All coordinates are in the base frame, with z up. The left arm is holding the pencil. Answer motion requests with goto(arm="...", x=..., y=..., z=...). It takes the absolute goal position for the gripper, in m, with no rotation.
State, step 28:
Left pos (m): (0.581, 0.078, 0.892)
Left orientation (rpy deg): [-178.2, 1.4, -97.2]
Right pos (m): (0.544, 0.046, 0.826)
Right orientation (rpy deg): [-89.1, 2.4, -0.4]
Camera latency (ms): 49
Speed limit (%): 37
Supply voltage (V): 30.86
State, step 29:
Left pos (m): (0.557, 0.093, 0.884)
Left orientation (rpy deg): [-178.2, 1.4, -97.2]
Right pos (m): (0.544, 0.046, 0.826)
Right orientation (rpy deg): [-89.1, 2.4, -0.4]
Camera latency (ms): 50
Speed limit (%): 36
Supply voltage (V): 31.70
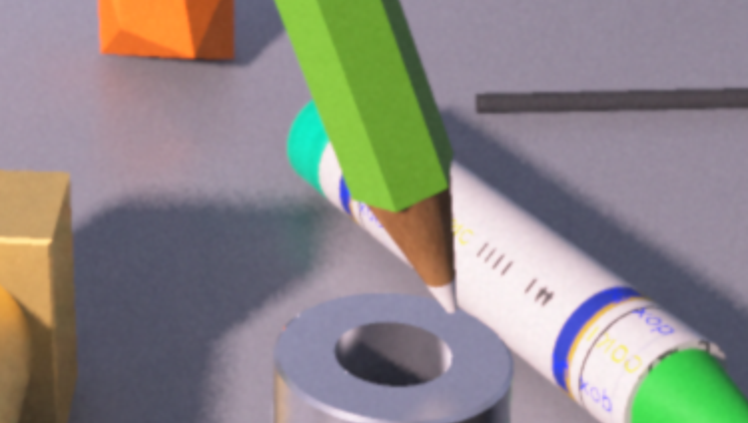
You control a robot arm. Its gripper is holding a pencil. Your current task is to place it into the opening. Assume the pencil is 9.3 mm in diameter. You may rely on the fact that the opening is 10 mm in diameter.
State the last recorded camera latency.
50 ms
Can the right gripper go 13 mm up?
goto(arm="right", x=0.544, y=0.046, z=0.839)
